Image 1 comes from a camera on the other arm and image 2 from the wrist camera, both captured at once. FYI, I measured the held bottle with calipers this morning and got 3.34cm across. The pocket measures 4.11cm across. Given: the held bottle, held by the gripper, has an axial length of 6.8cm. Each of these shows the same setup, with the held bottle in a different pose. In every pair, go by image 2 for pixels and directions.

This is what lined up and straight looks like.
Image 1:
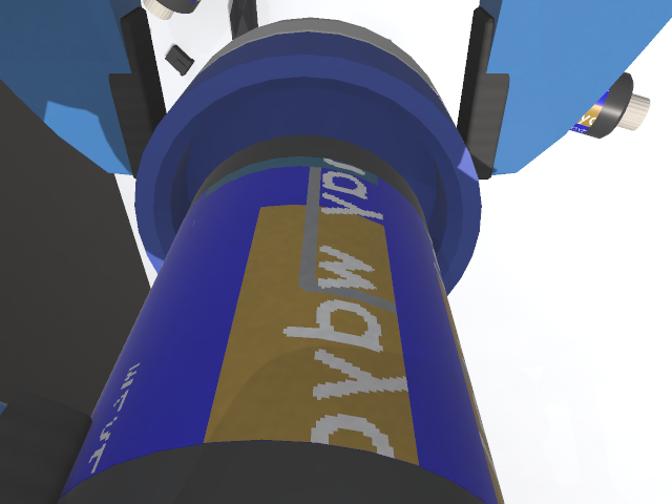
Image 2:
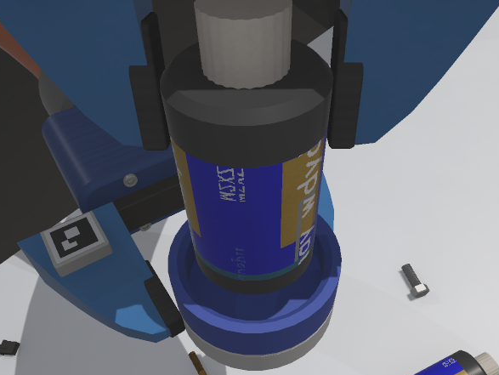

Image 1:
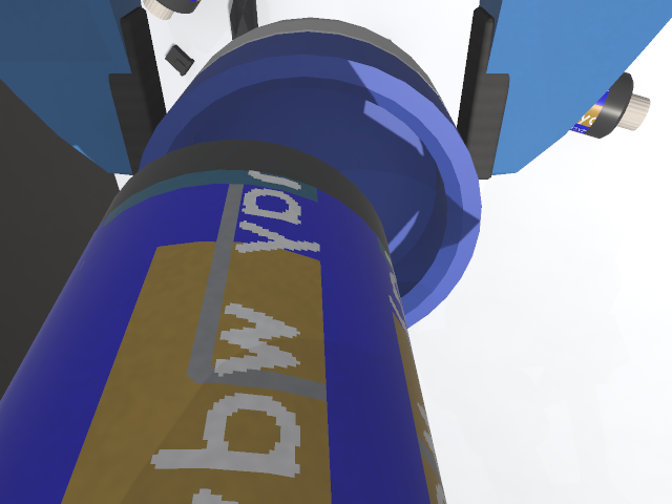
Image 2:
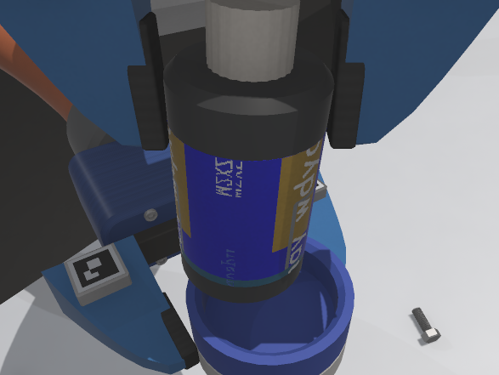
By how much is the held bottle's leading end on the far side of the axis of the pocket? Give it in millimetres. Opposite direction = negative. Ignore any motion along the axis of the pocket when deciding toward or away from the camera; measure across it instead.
0.2
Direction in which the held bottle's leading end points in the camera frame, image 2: [-0.05, 0.76, 0.65]

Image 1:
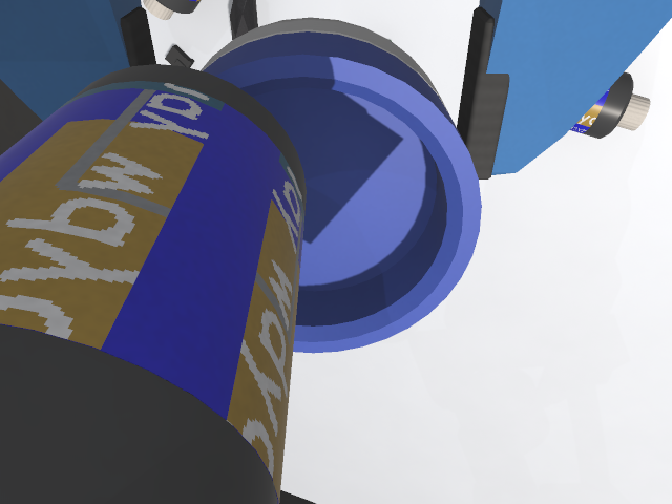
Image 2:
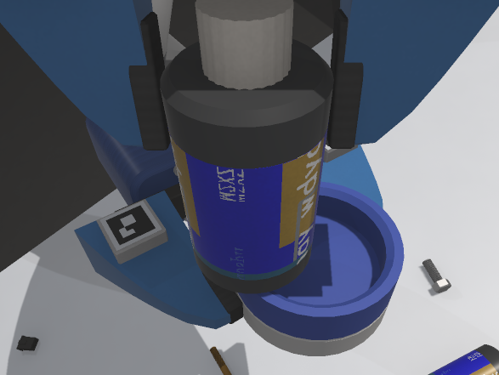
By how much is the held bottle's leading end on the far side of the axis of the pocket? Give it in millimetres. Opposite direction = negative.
-4.1
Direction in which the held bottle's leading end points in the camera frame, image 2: [0.01, 0.69, 0.73]
